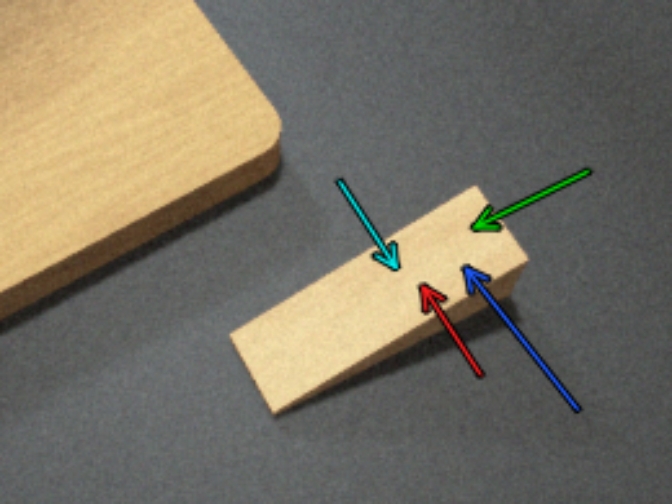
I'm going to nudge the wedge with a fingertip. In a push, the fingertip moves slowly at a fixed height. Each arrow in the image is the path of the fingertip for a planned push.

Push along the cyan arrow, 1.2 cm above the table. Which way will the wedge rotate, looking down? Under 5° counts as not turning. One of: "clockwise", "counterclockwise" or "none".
none
